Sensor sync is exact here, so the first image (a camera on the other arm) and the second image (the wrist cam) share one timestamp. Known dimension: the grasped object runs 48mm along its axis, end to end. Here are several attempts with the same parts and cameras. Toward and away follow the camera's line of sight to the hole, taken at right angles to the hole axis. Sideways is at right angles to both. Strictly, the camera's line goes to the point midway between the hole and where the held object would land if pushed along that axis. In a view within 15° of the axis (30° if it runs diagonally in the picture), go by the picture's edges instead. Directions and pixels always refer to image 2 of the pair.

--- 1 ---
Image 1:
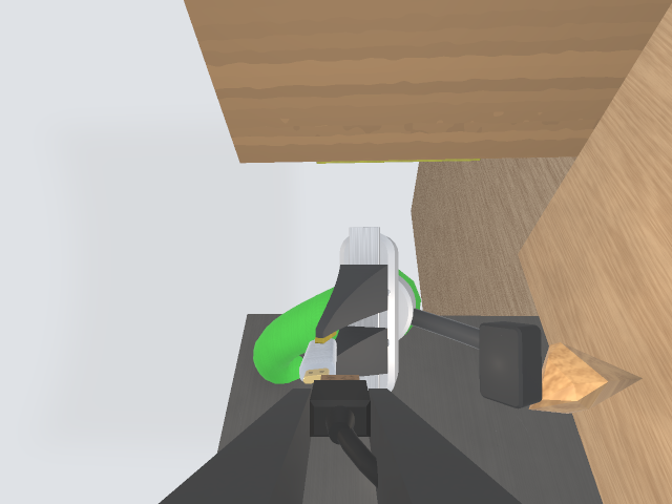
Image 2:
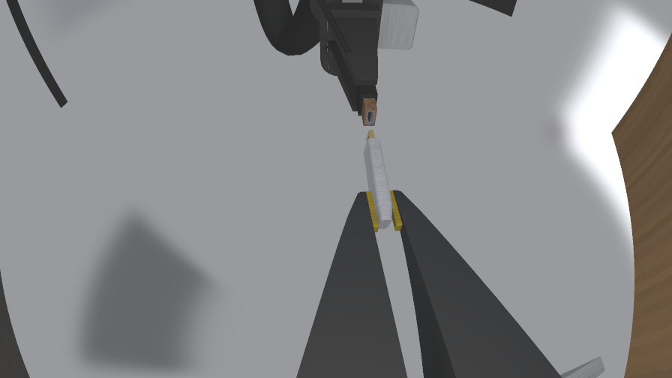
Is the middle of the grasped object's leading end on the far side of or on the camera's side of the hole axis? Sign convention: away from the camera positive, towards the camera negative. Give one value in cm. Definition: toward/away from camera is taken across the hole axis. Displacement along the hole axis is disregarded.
+0.75

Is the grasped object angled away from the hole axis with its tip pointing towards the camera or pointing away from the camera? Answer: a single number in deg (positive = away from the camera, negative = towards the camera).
0

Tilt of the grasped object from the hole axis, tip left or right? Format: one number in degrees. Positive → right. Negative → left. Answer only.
0

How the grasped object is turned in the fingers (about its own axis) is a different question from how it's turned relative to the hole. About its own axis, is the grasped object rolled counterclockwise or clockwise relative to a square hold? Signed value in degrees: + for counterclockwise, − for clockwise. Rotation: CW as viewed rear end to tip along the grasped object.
-6

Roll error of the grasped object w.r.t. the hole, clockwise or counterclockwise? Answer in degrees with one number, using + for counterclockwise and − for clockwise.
-6

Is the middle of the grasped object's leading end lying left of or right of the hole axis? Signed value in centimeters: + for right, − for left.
-0.19
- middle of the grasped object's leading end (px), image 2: (369, 135)
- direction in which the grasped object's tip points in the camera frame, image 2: [-0.05, -0.85, 0.53]

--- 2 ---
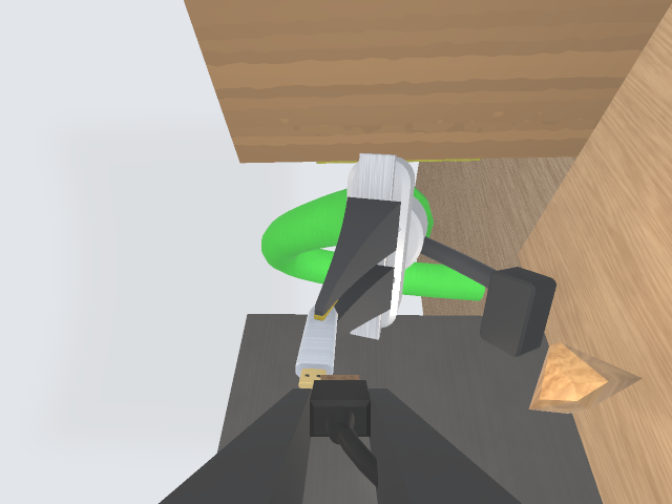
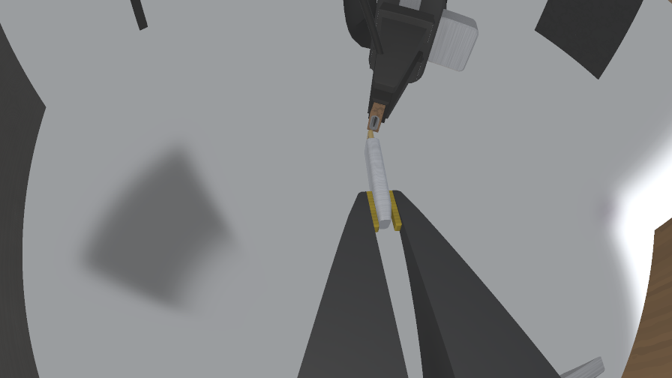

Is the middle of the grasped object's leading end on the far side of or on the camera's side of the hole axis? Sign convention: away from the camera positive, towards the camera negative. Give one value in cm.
+0.88

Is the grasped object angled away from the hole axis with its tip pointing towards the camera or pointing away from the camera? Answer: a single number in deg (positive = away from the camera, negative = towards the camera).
+4

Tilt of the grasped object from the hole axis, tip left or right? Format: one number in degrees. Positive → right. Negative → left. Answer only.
-21

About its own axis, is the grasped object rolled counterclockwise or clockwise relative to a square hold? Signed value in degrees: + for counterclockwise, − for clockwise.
0

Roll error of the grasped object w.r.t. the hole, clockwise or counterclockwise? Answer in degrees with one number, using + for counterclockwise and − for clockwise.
+2

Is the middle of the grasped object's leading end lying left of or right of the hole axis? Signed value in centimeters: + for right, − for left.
-0.02
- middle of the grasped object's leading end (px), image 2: (369, 135)
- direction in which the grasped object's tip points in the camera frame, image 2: [-0.05, -0.85, 0.53]

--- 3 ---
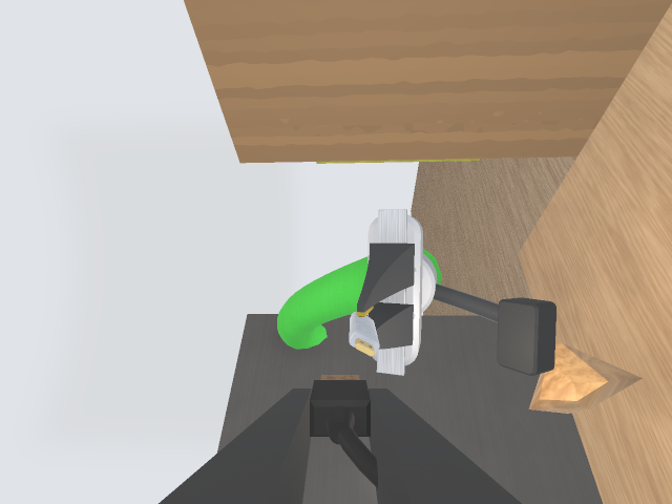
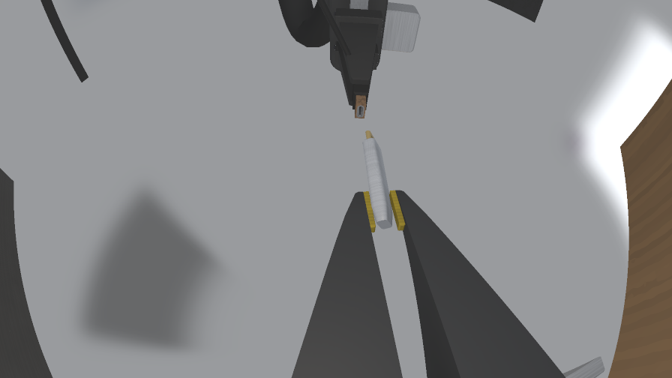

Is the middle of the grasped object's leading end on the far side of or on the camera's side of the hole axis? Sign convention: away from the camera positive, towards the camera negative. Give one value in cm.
-0.91

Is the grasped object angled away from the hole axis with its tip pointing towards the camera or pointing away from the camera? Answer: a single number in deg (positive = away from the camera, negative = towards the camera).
+1

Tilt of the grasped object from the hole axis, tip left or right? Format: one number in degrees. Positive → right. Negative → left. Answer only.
-5

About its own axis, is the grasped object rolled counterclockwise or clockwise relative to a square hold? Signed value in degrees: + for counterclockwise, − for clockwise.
+27

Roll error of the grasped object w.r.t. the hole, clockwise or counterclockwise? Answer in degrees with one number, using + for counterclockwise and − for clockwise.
+27

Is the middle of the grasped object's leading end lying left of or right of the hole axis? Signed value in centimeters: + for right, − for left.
+0.47
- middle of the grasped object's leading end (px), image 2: (369, 135)
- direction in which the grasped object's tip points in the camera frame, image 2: [-0.05, -0.85, 0.53]

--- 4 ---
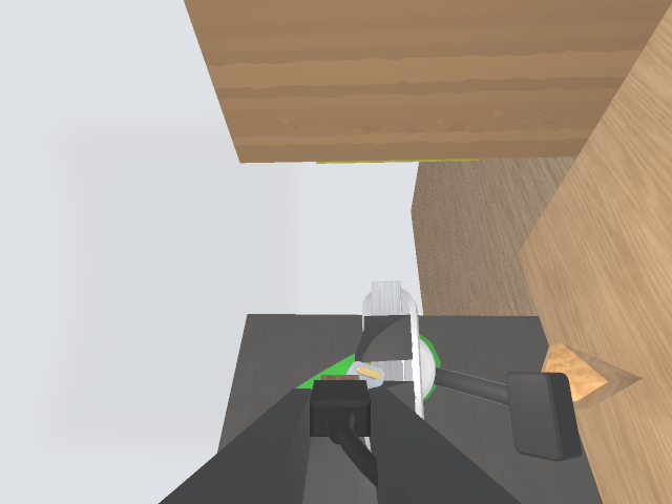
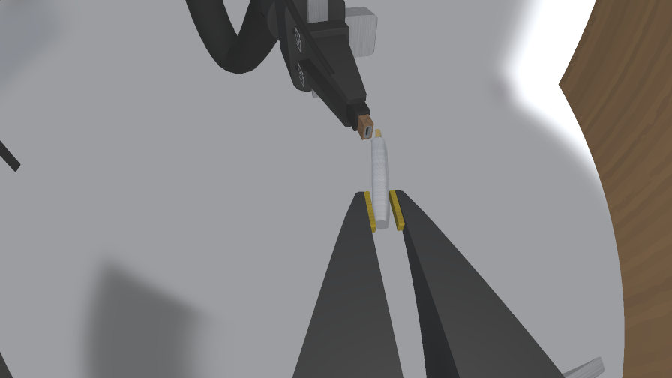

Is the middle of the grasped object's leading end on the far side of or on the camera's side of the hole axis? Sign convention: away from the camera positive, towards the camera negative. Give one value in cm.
-0.90

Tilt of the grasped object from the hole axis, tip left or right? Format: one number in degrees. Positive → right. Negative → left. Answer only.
+20

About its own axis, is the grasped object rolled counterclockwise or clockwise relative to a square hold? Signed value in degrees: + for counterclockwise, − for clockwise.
+18

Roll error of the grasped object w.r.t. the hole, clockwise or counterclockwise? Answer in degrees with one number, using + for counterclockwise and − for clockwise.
+18

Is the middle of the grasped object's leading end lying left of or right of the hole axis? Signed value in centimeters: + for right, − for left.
+0.44
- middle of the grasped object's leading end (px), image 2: (378, 134)
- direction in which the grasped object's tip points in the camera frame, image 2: [0.06, -0.86, 0.50]

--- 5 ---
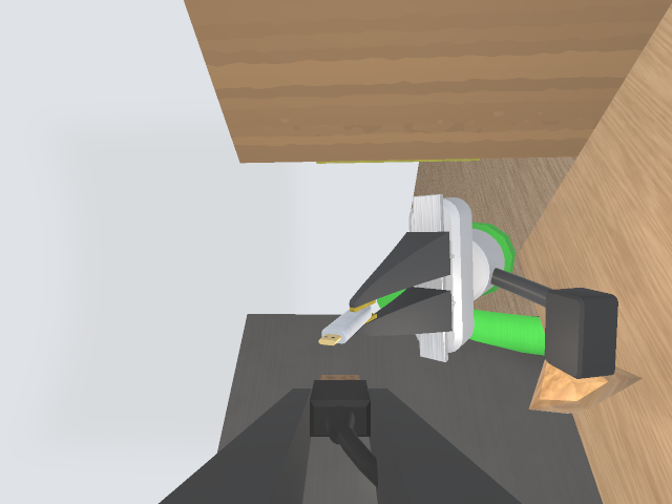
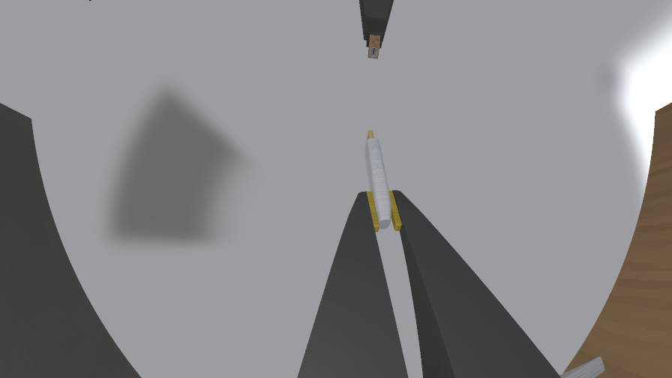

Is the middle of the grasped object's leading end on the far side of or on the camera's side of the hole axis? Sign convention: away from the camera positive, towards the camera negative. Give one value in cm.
+0.61

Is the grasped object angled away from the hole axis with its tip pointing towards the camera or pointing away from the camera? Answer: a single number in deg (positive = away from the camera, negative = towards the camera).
+24

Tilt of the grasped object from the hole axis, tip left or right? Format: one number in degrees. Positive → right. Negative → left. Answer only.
-11

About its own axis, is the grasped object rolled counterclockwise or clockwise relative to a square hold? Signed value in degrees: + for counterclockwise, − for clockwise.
0

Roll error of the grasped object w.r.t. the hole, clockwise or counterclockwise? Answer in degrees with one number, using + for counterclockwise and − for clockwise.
-3

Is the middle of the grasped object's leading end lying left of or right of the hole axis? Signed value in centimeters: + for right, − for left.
+0.17
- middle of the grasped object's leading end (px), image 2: (369, 135)
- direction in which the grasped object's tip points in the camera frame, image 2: [-0.05, -0.85, 0.53]

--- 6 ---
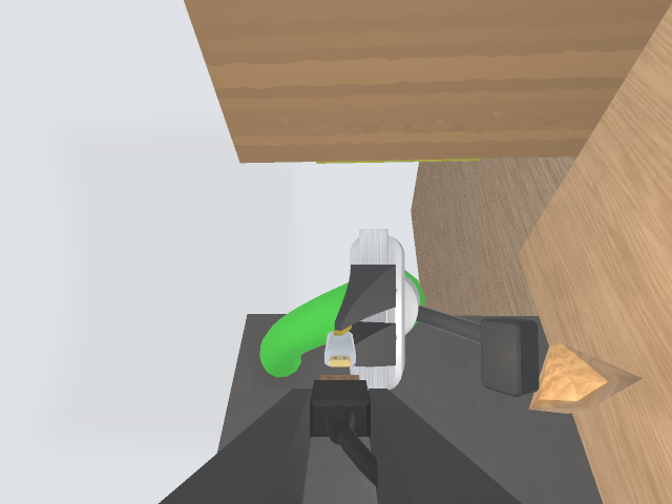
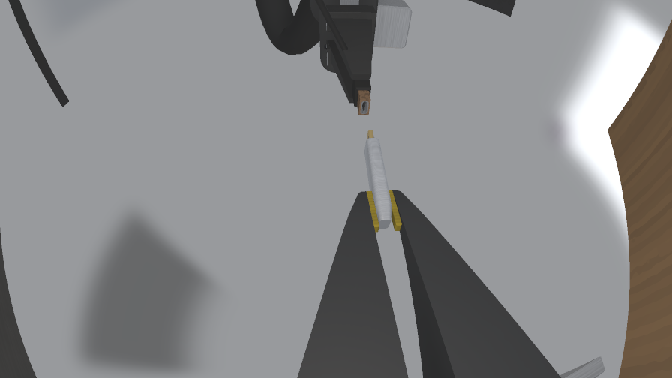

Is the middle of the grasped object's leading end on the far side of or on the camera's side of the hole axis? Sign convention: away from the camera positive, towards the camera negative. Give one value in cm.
0.00

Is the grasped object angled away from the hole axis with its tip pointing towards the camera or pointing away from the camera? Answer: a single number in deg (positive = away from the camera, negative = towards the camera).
0

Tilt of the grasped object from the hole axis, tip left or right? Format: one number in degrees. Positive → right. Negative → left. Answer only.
0

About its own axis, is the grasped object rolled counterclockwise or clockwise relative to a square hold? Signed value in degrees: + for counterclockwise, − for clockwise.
0

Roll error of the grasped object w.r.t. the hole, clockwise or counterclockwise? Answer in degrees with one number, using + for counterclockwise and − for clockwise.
0

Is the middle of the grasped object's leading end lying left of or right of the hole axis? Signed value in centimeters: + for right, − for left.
0.00
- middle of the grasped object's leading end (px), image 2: (369, 135)
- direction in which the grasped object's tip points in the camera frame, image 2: [-0.05, -0.85, 0.53]
